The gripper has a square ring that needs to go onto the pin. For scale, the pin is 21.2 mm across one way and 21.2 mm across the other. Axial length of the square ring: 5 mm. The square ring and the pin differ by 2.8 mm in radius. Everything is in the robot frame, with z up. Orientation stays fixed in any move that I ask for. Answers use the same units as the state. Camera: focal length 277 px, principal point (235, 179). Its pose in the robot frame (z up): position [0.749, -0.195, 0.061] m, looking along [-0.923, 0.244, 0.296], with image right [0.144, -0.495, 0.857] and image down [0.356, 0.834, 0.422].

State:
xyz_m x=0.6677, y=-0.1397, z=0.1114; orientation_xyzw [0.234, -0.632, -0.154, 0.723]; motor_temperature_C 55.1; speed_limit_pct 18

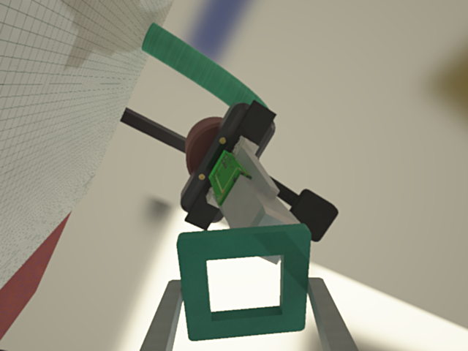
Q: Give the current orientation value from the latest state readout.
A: [0.234, -0.632, -0.154, 0.723]
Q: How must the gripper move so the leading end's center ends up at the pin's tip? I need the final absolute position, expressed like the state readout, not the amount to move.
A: x=0.6544, y=-0.1537, z=0.1190
